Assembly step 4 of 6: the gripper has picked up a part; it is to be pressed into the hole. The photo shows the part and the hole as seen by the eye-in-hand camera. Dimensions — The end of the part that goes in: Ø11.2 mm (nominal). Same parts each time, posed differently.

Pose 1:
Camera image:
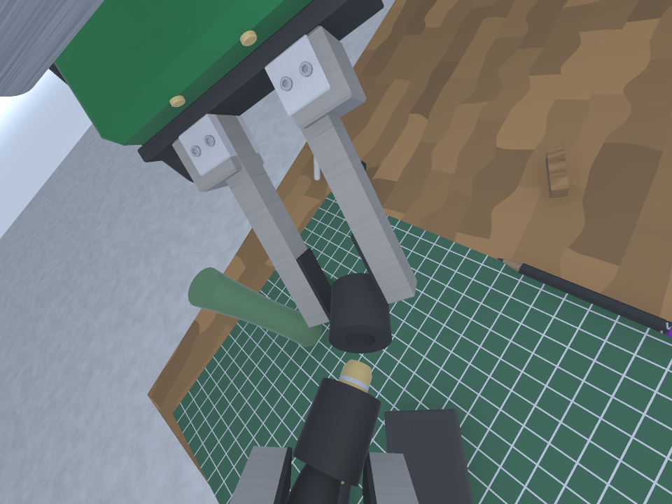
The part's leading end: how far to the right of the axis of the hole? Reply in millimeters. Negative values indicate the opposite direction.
0

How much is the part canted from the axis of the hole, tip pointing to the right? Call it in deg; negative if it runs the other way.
20.4

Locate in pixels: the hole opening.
[360, 340]

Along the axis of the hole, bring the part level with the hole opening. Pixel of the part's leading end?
[359, 340]

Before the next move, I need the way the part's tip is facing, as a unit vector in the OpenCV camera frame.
[0.37, -0.79, 0.49]

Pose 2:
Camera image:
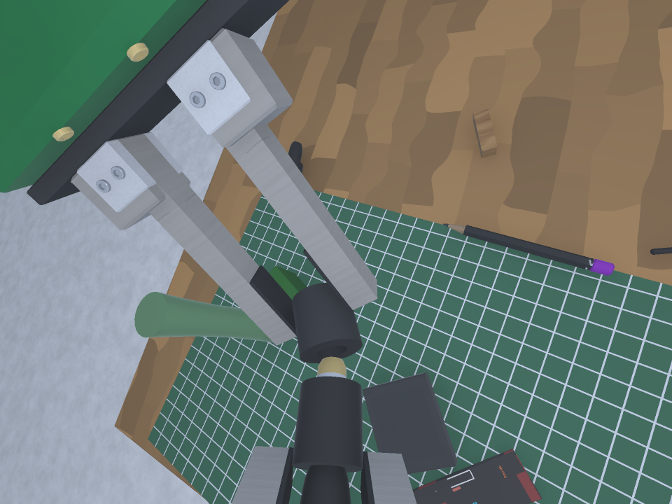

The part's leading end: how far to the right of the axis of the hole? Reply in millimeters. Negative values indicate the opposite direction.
0

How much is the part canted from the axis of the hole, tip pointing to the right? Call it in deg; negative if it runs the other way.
13.7

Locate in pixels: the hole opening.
[331, 351]

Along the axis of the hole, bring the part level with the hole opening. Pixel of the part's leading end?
[331, 355]

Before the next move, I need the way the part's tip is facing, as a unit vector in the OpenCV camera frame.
[0.04, -0.75, 0.66]
